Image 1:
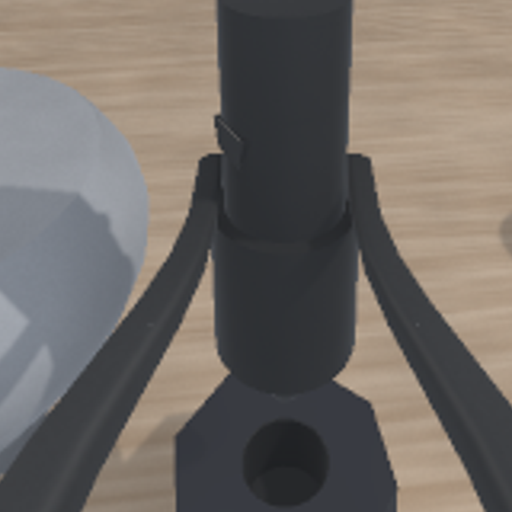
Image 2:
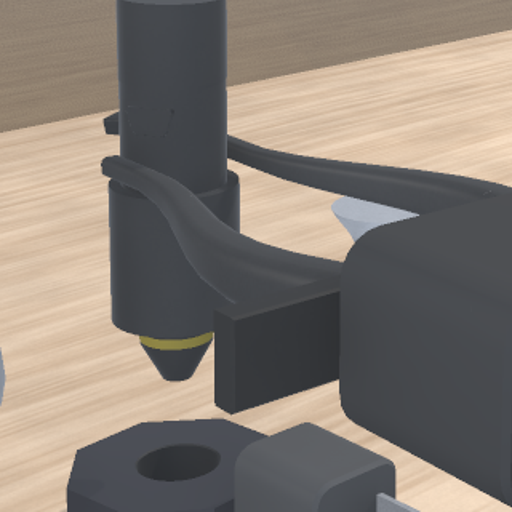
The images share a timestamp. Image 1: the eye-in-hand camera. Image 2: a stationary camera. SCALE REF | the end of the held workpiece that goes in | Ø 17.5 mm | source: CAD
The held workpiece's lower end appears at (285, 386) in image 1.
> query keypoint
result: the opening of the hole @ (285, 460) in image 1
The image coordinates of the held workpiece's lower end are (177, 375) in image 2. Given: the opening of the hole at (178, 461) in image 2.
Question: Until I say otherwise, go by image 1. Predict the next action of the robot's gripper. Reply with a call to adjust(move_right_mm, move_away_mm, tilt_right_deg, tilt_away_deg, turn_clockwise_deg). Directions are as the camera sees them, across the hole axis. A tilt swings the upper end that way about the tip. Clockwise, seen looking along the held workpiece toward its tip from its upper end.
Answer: adjust(0.0, 0.2, 0, 0, 0)
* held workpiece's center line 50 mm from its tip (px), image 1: (285, 199)
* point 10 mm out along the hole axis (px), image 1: (285, 428)
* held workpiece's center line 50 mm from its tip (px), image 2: (174, 180)
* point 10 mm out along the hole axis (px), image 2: (177, 424)
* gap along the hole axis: 23.0 mm
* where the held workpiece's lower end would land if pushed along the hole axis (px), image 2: (178, 462)
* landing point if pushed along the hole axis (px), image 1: (285, 461)
